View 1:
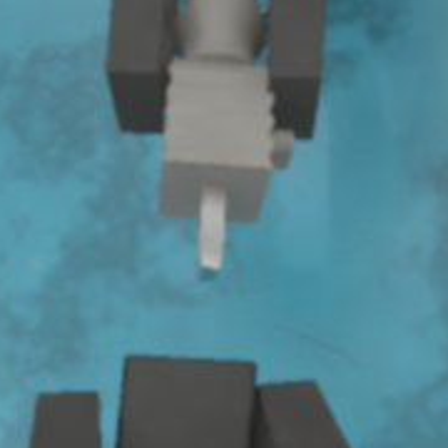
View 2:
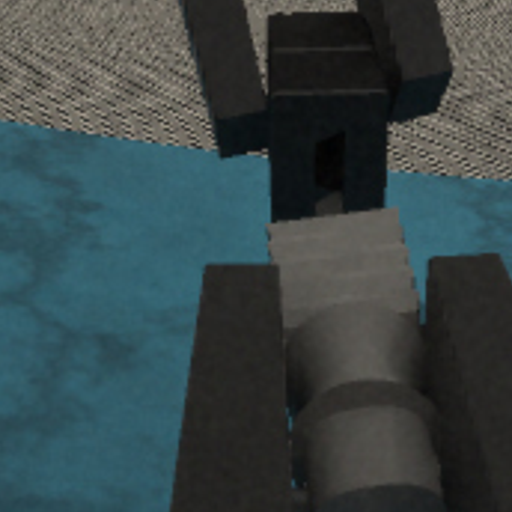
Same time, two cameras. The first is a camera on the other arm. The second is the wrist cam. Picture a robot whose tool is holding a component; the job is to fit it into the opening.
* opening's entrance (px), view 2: (329, 163)
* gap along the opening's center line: 14 mm
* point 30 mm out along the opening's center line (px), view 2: (348, 293)
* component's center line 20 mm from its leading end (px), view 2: (345, 317)
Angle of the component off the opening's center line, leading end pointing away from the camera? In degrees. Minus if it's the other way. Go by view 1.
-4
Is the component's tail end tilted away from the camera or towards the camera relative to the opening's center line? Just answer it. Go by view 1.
away
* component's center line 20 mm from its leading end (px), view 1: (214, 147)
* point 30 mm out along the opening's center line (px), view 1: (208, 170)
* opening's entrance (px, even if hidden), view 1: (193, 376)
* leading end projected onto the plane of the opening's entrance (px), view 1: (201, 375)
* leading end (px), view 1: (208, 274)
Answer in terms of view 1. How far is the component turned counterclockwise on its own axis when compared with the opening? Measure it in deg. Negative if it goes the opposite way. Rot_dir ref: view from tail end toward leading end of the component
+6
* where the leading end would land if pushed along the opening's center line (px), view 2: (321, 158)
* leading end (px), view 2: (329, 212)
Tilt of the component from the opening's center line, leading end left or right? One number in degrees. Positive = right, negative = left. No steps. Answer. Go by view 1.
+1
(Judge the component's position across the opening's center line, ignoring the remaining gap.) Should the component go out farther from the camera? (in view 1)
Yes
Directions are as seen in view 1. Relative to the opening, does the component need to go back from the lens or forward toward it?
Back from the lens, 1 mm.
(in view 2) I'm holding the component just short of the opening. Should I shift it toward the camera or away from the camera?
I should shift it away from the camera.
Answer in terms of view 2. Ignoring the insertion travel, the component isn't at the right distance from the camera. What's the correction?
Move it farther from the camera.
